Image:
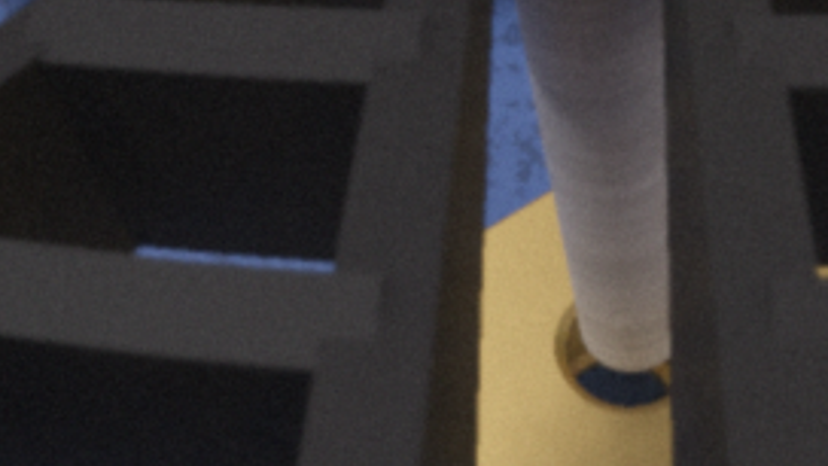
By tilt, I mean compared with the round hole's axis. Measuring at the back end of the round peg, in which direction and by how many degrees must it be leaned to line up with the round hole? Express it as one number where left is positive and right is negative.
-7°

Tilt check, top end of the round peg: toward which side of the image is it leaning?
Left
